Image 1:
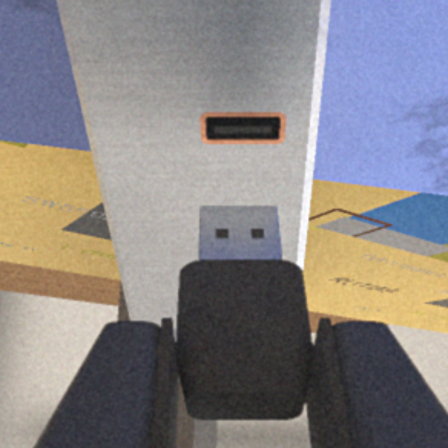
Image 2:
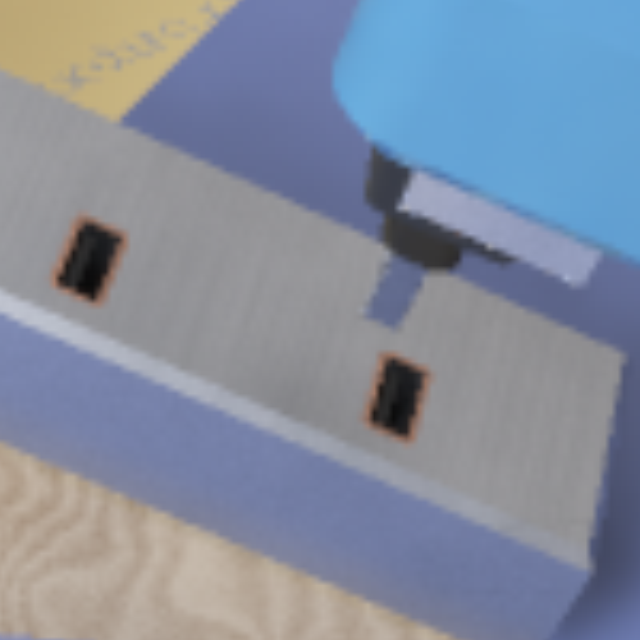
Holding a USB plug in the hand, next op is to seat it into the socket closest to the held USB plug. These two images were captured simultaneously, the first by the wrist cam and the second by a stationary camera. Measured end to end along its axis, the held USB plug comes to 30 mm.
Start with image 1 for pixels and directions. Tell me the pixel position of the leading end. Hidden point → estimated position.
[238, 214]
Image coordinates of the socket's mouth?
[242, 128]
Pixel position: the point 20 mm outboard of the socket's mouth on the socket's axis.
[242, 214]
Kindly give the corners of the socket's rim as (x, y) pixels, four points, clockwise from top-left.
[204, 116], [280, 116], [279, 140], [206, 140]
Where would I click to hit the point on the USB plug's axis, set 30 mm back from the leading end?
[245, 406]
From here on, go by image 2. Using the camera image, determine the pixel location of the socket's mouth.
[397, 397]
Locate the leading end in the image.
[390, 292]
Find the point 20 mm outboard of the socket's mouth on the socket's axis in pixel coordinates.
[467, 280]
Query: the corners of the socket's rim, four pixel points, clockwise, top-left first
[387, 355], [425, 372], [407, 440], [368, 422]
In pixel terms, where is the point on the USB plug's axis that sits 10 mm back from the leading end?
[421, 232]
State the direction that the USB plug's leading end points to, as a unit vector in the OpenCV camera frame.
[-0.42, 0.71, 0.57]
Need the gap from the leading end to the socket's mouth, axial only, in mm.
13.3 mm
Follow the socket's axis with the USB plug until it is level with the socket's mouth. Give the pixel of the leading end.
[345, 369]
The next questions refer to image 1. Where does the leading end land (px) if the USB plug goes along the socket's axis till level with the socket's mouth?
[238, 159]
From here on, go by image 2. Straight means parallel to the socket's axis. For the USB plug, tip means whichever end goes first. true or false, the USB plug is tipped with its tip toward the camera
false
